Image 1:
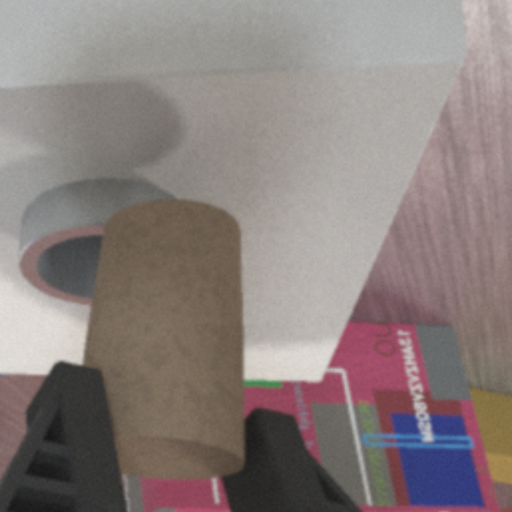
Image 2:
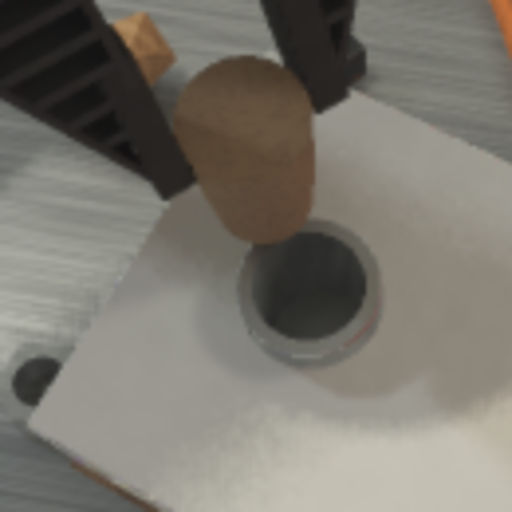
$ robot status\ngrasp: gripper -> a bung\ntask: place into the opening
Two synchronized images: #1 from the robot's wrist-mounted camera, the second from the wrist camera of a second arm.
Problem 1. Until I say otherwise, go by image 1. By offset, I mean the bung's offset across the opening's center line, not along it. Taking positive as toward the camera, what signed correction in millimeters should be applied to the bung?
-16.8 mm
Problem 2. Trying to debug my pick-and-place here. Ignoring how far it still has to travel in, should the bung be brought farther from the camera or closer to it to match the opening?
Farther
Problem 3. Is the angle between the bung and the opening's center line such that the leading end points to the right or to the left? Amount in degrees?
2° right
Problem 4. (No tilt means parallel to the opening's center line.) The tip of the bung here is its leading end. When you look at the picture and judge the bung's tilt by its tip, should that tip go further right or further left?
The tip should go further left.
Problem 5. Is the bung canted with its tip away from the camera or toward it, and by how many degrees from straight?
Tip toward the camera, 3°
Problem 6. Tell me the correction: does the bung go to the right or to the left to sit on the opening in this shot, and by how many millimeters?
To the left, 10.4 millimeters
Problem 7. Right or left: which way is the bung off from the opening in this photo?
It's off to the right.
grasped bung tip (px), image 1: [171, 232]
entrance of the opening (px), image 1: [102, 269]
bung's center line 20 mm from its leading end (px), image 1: [162, 357]
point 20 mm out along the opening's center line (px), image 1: [95, 378]
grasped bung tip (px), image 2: [263, 197]
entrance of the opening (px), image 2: [308, 285]
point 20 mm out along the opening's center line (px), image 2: [298, 247]
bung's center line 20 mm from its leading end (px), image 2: [252, 156]
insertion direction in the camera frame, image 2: [0.08, 0.28, 0.96]
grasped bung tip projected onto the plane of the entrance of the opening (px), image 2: [265, 203]
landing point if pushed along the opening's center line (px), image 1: [171, 216]
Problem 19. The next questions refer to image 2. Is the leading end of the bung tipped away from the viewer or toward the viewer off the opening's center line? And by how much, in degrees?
3° away
